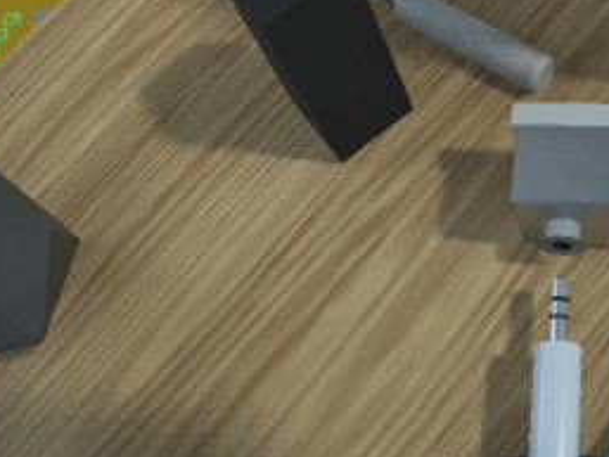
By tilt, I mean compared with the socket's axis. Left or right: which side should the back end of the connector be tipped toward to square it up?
Left
